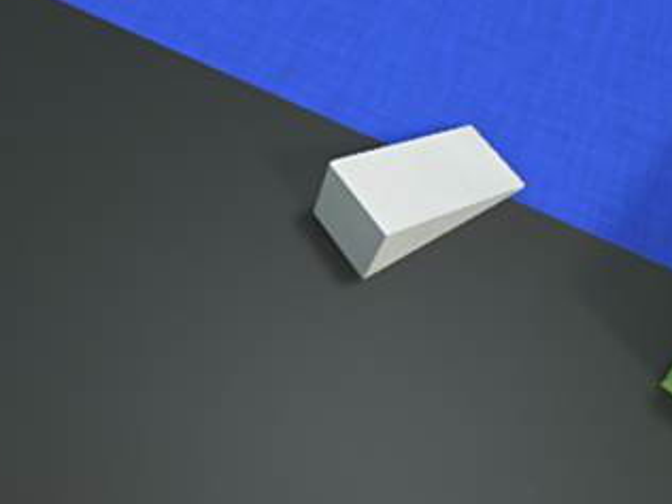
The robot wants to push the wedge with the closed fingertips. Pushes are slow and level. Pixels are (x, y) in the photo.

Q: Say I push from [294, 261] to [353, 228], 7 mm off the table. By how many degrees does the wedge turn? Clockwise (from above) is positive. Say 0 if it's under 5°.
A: 0
